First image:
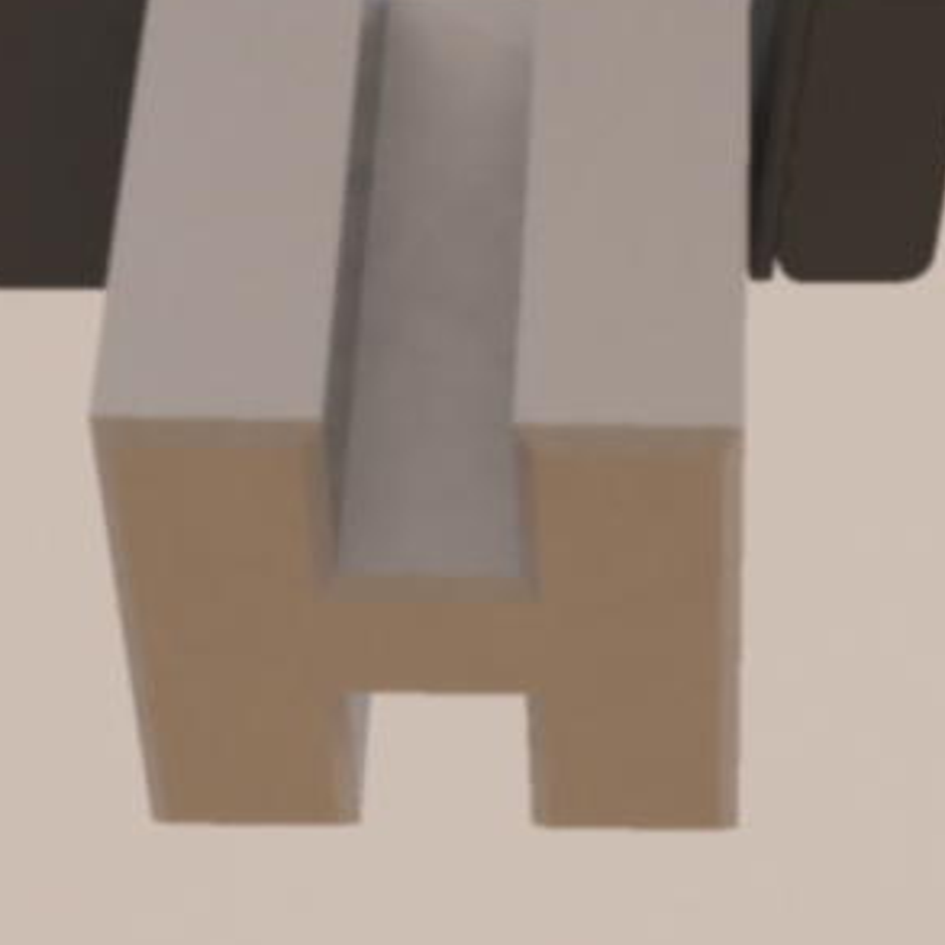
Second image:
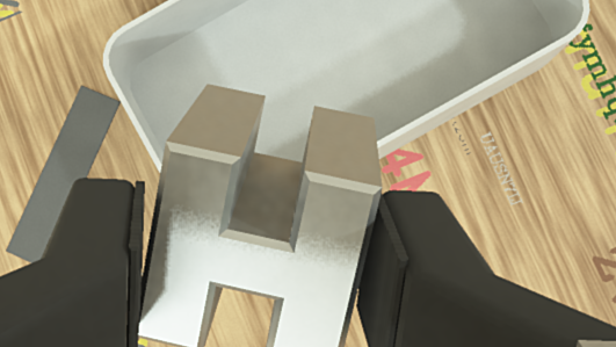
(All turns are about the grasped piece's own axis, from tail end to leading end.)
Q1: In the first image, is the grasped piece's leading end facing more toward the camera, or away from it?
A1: toward

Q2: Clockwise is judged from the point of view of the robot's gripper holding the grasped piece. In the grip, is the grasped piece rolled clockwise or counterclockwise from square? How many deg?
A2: clockwise, 7 degrees

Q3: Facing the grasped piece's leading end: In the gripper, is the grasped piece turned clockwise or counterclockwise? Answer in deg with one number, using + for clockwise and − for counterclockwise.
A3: -7
